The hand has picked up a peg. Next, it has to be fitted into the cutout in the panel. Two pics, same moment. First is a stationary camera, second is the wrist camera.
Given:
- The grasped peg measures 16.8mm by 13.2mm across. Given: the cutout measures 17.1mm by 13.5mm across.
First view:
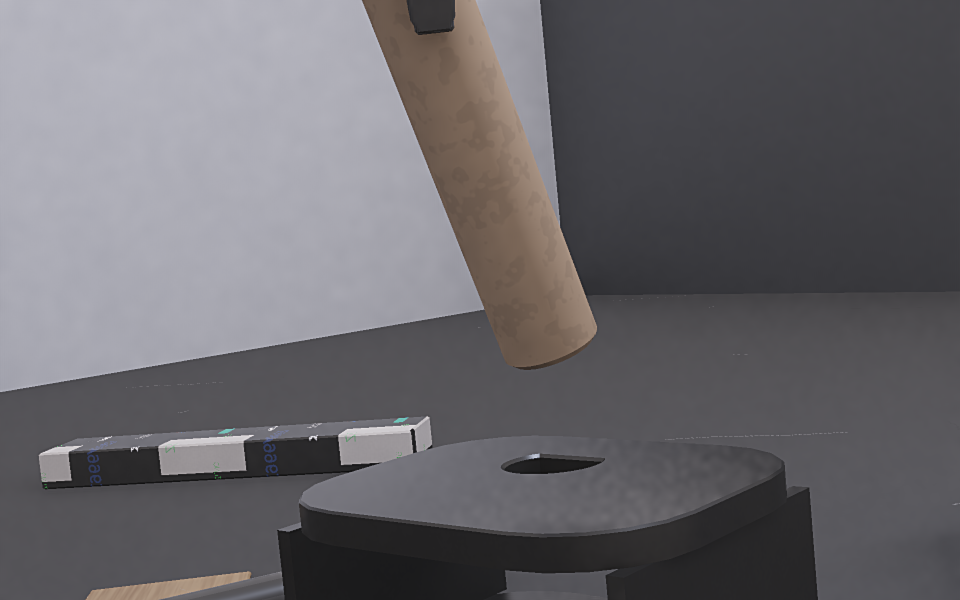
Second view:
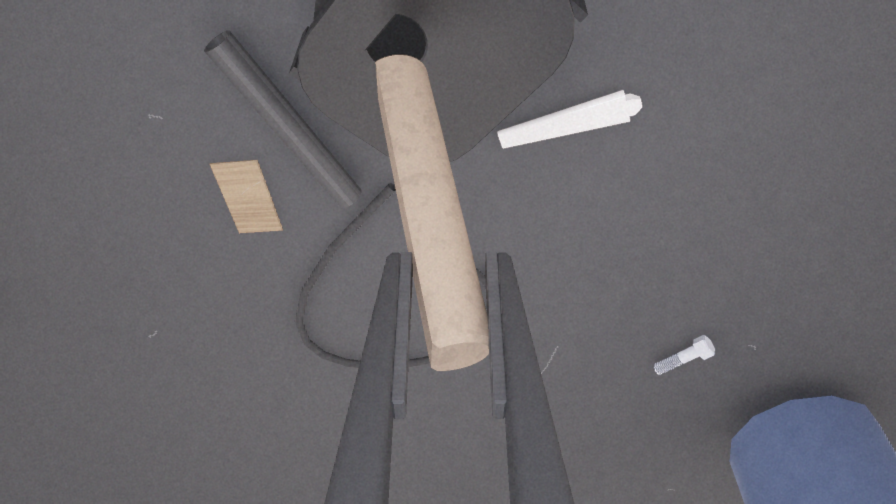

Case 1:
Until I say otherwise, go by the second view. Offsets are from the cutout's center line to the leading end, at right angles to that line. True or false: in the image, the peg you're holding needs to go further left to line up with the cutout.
True
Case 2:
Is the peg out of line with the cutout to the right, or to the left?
right
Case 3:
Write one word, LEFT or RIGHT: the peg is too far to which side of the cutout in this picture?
RIGHT
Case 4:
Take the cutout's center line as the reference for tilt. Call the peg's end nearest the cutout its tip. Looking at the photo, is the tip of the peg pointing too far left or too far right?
It's pointing too far left.
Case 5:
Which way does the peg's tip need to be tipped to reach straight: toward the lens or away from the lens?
Away from the lens, by 13°.
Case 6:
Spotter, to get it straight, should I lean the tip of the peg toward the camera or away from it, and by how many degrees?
Away from the camera, 13°
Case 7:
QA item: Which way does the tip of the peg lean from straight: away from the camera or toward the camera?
The tip leans 13° toward the camera.
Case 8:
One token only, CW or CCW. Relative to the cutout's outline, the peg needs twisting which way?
CW
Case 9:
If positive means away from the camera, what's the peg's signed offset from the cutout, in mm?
-2 mm
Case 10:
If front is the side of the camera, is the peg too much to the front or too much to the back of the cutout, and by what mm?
Too much to the front, 2 mm.
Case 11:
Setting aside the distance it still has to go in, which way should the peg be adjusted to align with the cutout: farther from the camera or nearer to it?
Farther
